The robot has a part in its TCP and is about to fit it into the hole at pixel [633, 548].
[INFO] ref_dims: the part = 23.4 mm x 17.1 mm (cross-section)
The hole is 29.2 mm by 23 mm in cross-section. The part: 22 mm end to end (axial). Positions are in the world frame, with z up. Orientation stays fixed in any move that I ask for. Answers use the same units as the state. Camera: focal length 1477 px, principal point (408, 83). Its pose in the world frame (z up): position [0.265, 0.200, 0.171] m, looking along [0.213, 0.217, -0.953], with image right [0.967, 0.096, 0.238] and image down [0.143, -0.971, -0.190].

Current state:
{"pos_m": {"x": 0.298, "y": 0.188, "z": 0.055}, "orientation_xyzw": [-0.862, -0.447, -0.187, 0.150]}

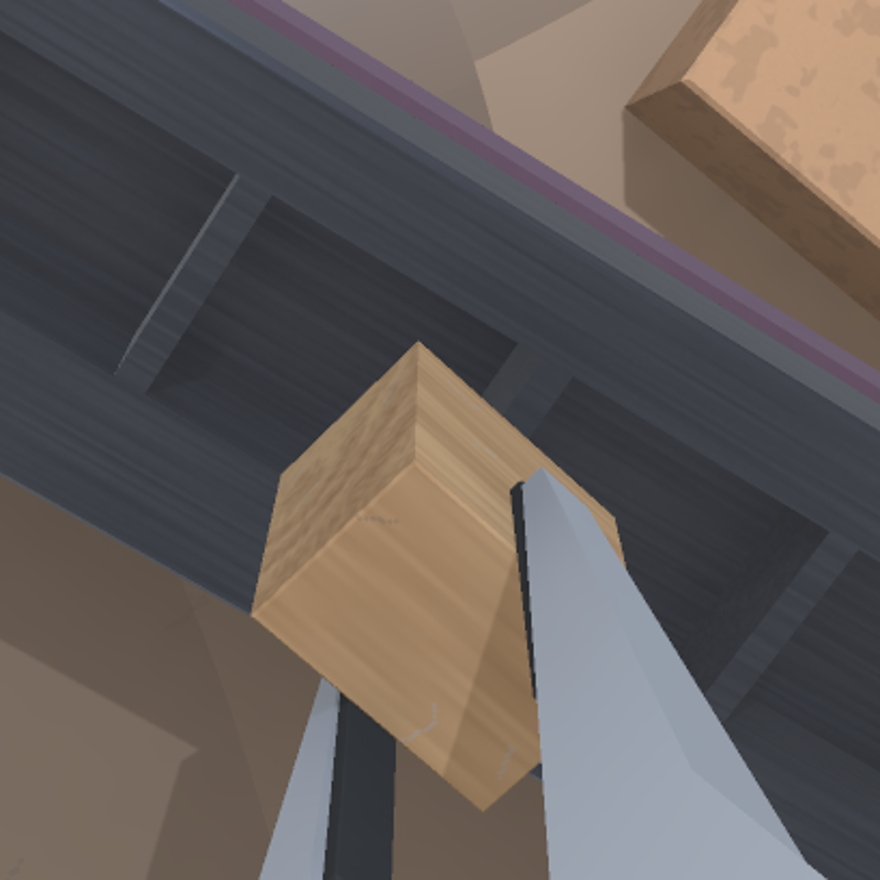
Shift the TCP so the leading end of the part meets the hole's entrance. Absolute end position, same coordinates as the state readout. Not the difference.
{"x": 0.319, "y": 0.184, "z": 0.045}

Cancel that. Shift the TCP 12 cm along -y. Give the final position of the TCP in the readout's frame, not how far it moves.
{"x": 0.298, "y": 0.068, "z": 0.055}
